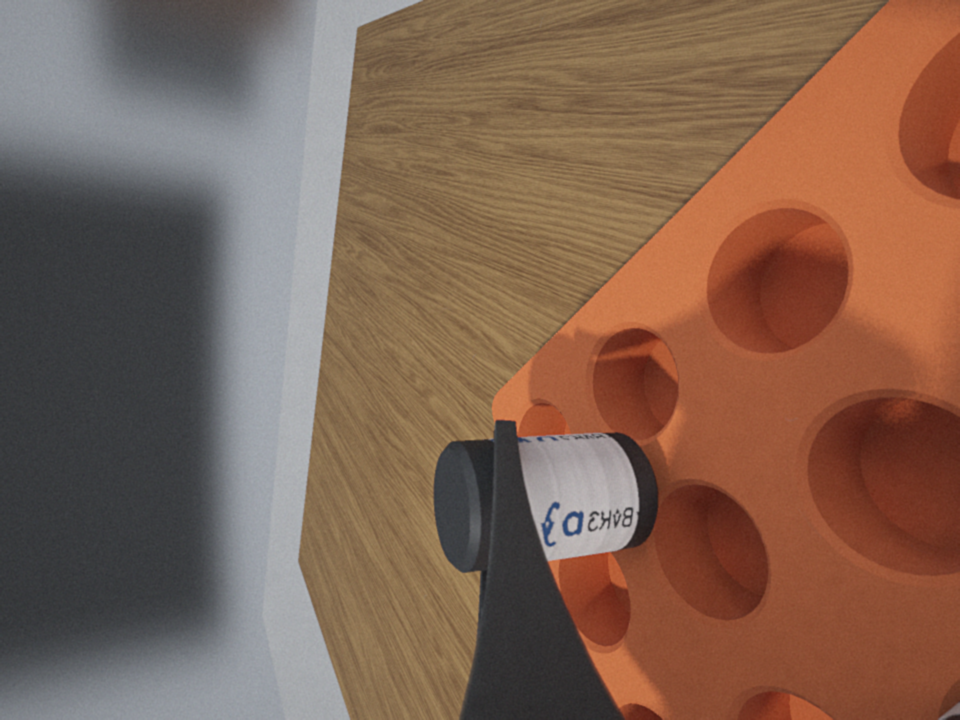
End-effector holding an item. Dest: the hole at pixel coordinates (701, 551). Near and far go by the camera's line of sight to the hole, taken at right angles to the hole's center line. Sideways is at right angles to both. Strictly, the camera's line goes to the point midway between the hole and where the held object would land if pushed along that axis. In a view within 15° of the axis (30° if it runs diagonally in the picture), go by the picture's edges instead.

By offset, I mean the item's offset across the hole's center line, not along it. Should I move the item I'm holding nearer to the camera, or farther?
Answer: I should move it nearer.
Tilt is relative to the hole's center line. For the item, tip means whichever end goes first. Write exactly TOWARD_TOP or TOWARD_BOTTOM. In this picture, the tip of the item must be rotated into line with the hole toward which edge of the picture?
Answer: TOWARD_TOP
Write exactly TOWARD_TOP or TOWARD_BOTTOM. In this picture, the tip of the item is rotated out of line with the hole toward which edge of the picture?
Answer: TOWARD_BOTTOM
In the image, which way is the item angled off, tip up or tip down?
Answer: Tip down
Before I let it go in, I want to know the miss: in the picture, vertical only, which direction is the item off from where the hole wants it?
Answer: Up
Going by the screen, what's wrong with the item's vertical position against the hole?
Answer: It's high
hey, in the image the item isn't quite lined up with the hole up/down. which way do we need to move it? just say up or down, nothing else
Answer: down
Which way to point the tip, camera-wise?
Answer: Away from the camera.
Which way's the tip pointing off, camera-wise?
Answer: Toward the camera.
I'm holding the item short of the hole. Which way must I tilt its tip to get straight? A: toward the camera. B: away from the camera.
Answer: B
